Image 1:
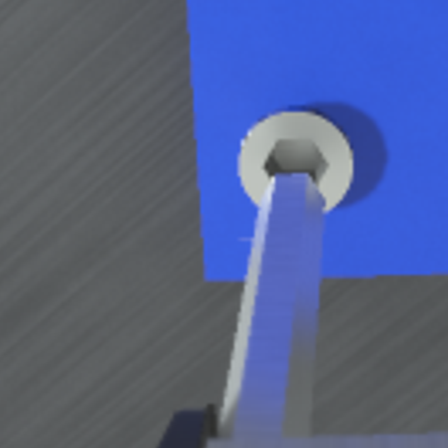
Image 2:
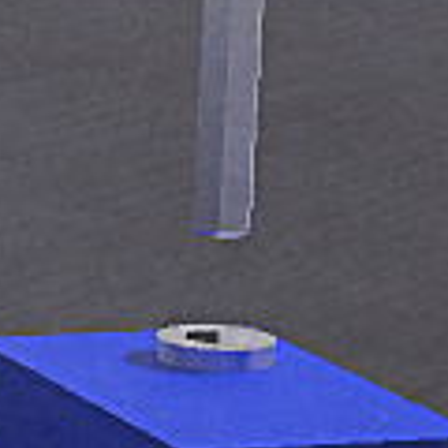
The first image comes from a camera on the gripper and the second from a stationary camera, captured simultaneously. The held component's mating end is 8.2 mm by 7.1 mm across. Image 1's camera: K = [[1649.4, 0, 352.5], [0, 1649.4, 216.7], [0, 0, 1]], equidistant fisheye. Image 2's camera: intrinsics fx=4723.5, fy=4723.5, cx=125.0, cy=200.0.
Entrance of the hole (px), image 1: x=295, y=166
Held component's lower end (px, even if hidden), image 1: x=293, y=199
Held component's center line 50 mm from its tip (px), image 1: x=272, y=361
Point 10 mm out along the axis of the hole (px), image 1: x=292, y=189
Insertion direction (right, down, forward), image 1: [0.01, -0.33, 0.94]
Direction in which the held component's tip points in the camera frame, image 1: [0.01, -0.33, 0.94]
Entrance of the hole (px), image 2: x=216, y=337
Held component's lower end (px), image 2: x=220, y=231
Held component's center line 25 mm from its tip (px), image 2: x=231, y=37
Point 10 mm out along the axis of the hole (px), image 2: x=221, y=260
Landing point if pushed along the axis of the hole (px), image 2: x=214, y=337
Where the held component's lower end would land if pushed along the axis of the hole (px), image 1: x=297, y=167
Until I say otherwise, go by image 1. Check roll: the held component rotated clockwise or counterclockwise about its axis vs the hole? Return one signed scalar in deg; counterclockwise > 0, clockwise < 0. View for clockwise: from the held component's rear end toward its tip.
0
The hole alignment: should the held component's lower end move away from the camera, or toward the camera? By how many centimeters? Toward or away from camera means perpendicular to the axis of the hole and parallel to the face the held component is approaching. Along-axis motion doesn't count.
Toward, 0.01 cm
